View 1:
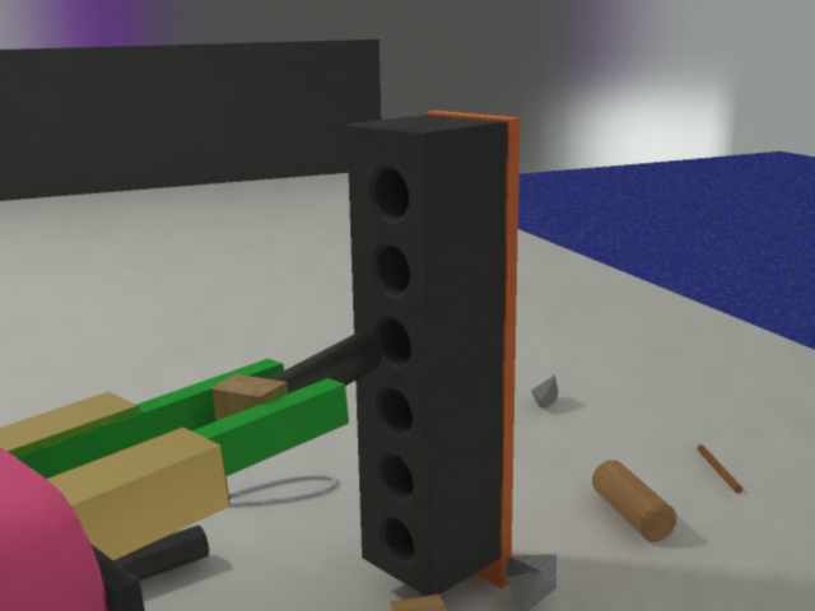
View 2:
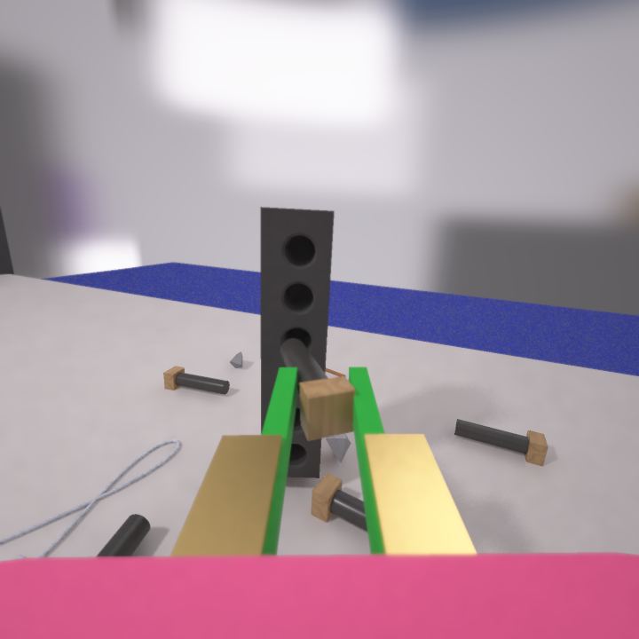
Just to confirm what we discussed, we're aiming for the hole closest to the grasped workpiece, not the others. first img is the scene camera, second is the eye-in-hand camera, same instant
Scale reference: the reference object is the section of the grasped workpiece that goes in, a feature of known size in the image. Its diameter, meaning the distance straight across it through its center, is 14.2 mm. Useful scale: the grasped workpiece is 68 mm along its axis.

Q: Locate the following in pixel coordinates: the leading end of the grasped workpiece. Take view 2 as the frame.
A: (292, 350)
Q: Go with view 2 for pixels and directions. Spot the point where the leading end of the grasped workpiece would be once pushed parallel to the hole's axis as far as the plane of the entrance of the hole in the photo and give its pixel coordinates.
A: (294, 342)
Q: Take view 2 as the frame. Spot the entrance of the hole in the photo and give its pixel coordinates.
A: (297, 342)
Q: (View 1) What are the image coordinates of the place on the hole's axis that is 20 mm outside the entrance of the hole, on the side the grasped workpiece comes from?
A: (348, 357)
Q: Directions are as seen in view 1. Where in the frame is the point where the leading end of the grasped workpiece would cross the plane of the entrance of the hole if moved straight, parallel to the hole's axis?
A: (388, 343)
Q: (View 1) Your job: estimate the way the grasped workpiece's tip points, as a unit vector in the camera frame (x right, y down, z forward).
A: [0.49, -0.26, 0.83]
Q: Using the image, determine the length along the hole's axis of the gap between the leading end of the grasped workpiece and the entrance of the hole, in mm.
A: 11.6
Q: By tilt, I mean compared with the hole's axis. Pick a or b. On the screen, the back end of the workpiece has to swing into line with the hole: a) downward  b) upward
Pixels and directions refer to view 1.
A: b
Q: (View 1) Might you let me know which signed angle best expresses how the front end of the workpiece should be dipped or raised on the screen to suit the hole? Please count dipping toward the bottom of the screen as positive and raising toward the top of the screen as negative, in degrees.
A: +7°
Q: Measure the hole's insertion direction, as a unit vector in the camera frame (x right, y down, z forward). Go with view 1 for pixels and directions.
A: [0.73, -0.22, 0.65]
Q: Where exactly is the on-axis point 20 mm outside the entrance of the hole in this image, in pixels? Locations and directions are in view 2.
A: (294, 355)
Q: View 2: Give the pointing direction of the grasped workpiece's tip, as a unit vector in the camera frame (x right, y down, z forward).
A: [-0.31, -0.26, 0.91]
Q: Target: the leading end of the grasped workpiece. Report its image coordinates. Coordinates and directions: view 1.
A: (364, 351)
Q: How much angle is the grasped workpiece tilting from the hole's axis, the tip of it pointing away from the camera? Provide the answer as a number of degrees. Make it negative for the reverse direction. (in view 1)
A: 16
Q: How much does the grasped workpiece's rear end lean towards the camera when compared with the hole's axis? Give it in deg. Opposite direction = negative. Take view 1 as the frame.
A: 16
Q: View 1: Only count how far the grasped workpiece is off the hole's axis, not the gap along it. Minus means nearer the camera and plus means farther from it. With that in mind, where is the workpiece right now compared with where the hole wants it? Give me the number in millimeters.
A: +1.8 mm
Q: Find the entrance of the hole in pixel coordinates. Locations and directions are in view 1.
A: (392, 343)
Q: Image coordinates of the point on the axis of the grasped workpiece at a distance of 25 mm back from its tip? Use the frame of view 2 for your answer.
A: (303, 368)
